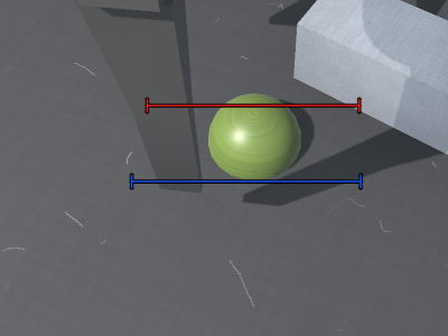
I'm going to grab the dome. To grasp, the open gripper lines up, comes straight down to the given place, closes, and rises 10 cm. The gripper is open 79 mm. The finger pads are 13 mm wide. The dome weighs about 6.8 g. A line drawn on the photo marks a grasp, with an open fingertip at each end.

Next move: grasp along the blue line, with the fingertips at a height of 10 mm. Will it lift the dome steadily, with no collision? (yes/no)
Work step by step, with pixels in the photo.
Open fingertips: [131, 181] and [360, 181]
Way in: clear.
Between the pads: nothing. They close 3 mm to the side of it.
Answer: no
